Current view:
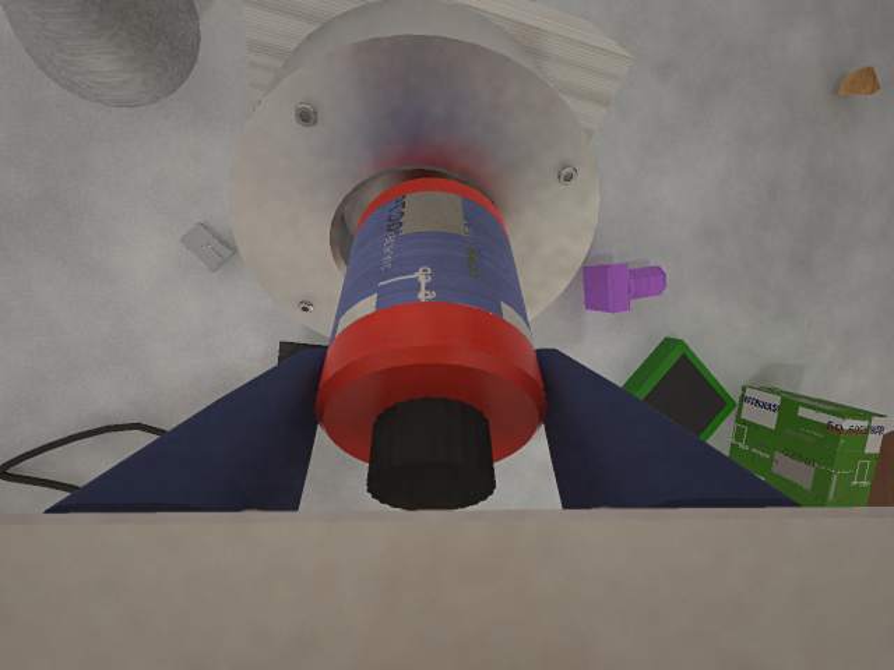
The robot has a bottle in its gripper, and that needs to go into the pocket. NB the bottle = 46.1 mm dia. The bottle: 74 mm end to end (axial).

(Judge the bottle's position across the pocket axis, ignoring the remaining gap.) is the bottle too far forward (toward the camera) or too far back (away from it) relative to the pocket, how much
too far forward, 1.6 mm

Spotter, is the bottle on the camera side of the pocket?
Yes

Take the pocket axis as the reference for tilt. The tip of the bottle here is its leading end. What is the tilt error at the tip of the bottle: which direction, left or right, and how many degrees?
Right, 3°

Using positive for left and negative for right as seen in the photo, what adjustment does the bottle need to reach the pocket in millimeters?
+4.2 mm

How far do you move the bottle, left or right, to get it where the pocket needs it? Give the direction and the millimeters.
4.2 mm left

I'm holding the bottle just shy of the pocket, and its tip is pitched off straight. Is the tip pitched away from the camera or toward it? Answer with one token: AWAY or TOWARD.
AWAY

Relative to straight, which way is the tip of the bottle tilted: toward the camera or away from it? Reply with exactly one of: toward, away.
away
